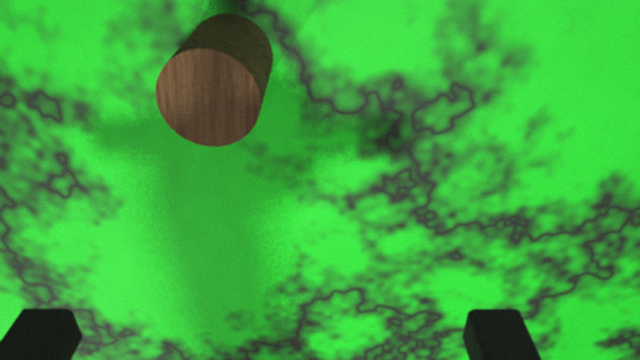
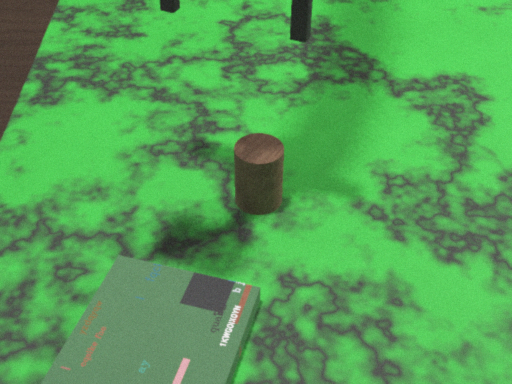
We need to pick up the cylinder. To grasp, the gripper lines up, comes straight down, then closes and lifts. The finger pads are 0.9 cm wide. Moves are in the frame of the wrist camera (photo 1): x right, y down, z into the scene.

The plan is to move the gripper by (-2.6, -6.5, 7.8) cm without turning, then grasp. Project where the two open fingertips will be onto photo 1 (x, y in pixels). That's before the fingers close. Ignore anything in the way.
(115, 81) and (328, 81)

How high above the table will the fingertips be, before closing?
2.0 cm

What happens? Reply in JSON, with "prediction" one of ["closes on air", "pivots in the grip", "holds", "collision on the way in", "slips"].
{"prediction": "holds"}
